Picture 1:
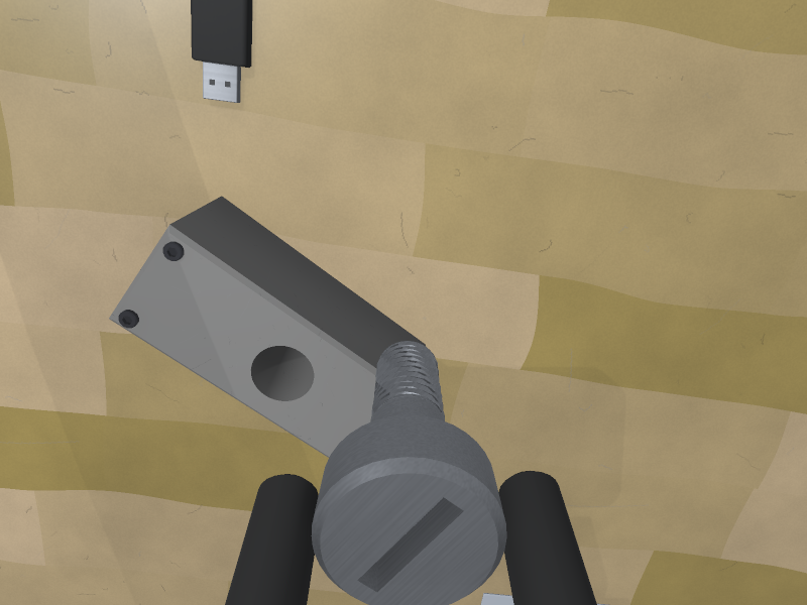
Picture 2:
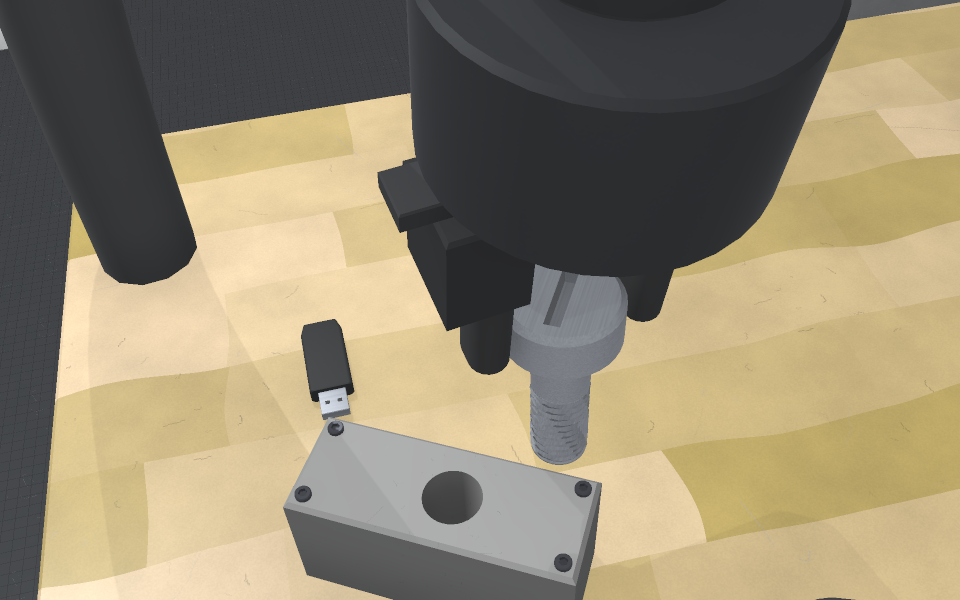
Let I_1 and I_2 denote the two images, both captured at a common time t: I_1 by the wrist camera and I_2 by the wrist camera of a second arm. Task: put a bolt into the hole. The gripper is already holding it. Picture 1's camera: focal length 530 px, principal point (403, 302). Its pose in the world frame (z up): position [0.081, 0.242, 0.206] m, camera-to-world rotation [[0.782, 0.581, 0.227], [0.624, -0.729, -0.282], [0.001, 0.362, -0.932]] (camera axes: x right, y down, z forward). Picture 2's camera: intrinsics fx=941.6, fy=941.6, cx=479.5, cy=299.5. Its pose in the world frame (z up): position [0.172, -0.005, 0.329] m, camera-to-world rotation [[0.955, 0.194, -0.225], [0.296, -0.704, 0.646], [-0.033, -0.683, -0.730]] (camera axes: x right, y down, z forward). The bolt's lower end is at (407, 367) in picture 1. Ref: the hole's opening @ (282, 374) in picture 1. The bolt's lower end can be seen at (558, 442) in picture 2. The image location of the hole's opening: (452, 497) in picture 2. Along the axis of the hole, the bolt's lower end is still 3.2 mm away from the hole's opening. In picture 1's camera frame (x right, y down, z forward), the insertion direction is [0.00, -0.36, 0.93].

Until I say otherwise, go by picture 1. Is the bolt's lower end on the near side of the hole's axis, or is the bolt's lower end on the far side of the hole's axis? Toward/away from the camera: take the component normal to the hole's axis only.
near side

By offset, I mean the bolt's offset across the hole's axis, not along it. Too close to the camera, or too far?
Too close.

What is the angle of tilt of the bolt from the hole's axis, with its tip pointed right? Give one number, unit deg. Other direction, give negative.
0

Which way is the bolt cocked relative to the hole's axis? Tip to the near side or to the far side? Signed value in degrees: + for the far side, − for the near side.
1

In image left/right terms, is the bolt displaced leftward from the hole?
No

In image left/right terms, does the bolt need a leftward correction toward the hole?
Yes
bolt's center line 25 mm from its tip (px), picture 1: (407, 408)
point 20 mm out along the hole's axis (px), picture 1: (268, 407)
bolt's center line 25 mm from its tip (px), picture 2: (559, 398)
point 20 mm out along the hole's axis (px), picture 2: (448, 464)
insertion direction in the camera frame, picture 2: [0.03, 0.68, 0.73]
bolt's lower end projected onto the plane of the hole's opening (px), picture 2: (558, 447)
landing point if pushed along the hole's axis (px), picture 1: (407, 362)
